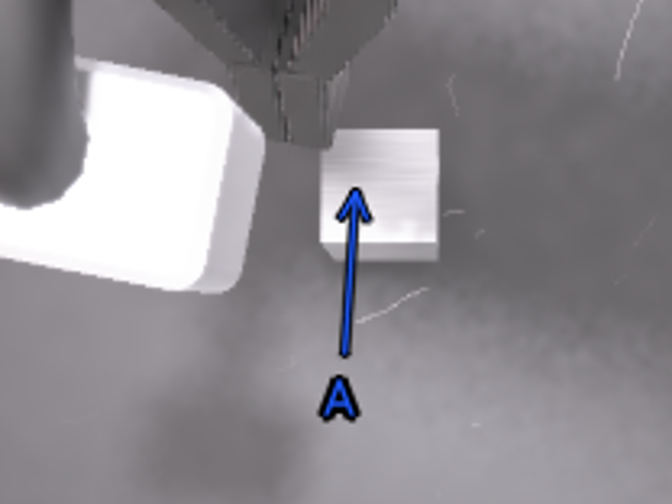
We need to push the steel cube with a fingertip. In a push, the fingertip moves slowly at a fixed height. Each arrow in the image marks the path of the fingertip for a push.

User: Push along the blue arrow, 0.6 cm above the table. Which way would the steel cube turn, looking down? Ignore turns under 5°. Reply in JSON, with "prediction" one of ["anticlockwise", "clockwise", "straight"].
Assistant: {"prediction": "clockwise"}

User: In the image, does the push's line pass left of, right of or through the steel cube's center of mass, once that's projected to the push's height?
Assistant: Left of it

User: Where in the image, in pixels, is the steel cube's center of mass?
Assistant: [383, 198]

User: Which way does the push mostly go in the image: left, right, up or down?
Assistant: up

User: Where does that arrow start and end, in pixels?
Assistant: From [344, 353] to [355, 192]
